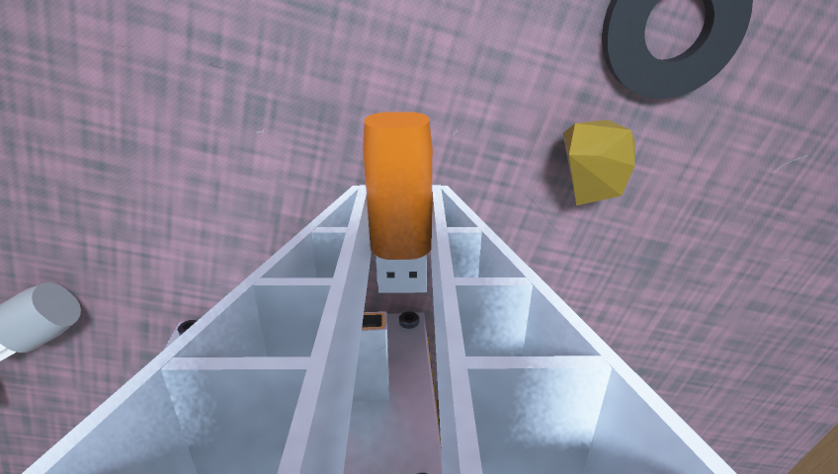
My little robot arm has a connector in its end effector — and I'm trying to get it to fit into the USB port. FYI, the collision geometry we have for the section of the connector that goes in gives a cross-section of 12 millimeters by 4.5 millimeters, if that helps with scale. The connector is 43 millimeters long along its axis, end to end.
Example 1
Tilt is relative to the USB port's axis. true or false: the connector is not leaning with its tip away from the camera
false

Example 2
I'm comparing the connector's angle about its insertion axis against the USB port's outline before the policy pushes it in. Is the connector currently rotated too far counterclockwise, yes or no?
No.

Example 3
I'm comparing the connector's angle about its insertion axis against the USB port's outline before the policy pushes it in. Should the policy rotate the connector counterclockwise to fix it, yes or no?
Yes.

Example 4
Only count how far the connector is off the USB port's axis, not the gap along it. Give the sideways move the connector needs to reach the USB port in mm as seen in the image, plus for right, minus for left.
-11.6 mm
